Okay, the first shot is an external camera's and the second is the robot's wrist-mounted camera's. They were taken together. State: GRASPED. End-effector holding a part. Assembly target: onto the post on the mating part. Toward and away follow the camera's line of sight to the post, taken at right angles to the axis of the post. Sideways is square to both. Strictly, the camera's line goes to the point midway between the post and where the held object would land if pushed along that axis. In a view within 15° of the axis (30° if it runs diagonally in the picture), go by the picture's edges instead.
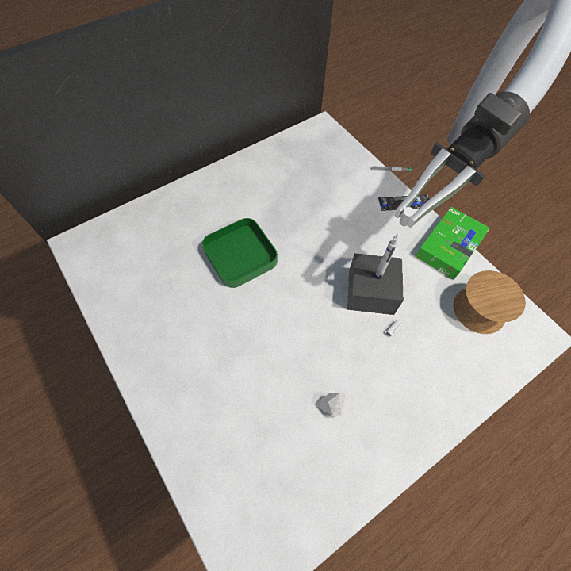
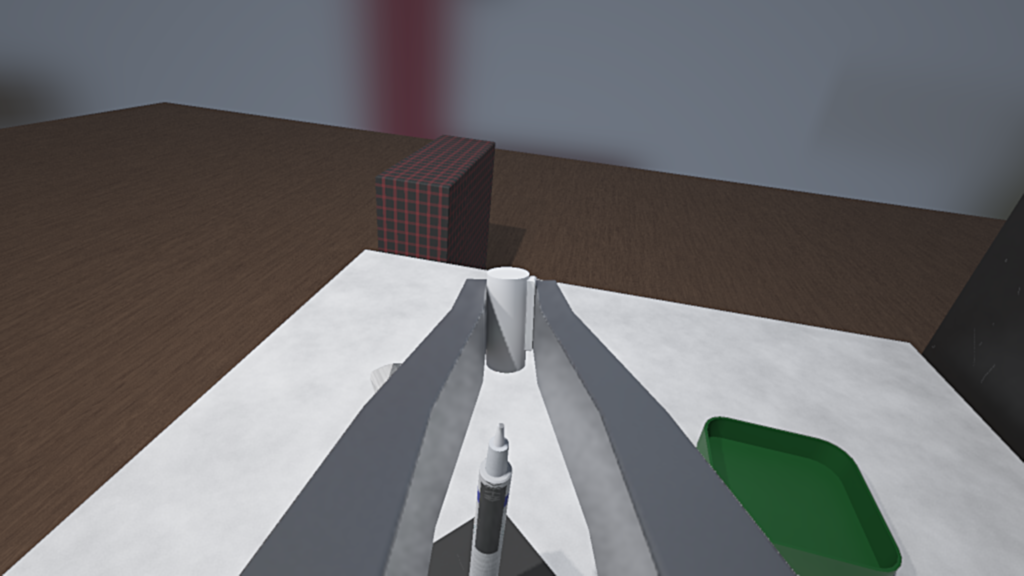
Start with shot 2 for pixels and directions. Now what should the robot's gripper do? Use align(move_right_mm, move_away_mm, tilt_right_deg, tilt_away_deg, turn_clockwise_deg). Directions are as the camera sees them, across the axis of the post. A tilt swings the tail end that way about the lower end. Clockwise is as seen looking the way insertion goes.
align(0.8, 1.2, 5, -11, 0)
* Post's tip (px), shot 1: [397, 234]
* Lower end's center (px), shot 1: [403, 222]
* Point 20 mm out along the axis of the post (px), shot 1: [401, 226]
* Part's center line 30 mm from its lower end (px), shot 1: [408, 212]
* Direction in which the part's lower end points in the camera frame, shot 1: [0.08, 0.30, 0.95]
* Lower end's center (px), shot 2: [505, 364]
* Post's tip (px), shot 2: [501, 425]
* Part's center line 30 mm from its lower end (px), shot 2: [507, 282]
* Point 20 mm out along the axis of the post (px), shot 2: [505, 385]
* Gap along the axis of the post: 30.2 mm
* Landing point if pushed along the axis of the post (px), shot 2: [498, 427]
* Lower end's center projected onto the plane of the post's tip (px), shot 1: [398, 234]

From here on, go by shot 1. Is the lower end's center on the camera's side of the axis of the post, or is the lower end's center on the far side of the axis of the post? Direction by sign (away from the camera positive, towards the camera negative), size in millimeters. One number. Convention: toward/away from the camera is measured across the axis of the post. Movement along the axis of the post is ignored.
0.8

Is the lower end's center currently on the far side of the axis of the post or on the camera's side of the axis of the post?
Far side
